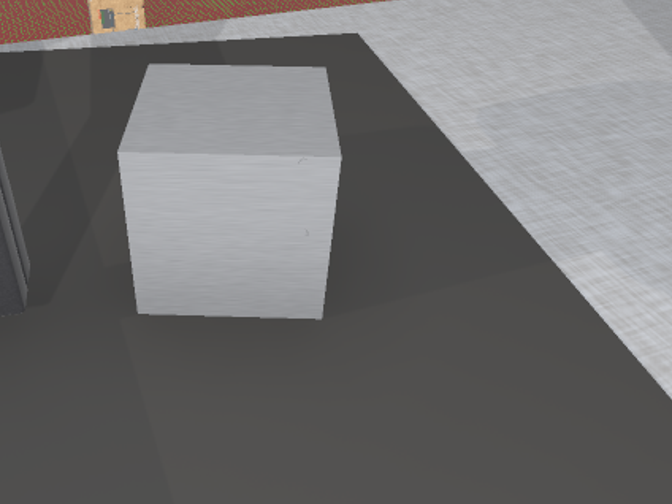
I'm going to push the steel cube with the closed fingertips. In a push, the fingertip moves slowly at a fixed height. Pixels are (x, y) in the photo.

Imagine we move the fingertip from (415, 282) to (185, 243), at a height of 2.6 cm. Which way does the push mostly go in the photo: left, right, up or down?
left

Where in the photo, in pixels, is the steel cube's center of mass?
(233, 188)

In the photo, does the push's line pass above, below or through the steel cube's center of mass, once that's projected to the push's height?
Below it

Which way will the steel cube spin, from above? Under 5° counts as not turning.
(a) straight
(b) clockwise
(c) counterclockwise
b
